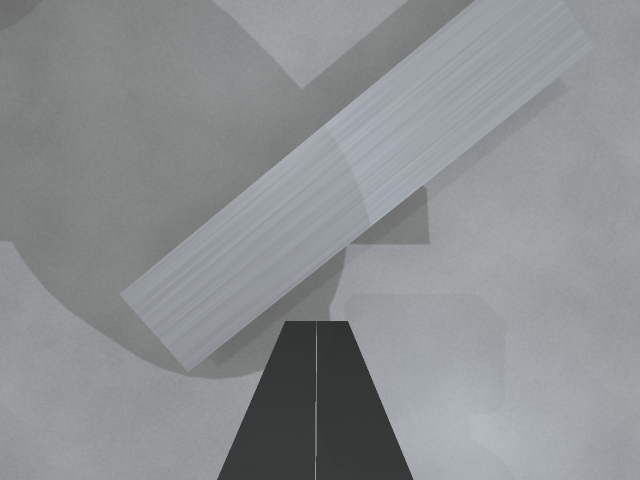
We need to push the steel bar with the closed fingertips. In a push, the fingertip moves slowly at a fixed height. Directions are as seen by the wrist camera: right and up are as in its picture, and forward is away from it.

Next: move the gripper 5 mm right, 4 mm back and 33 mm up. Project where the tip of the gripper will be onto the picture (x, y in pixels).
(336, 213)

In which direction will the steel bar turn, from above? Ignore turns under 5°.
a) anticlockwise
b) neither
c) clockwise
c

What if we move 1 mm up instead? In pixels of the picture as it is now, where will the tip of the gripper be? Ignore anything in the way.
(317, 335)
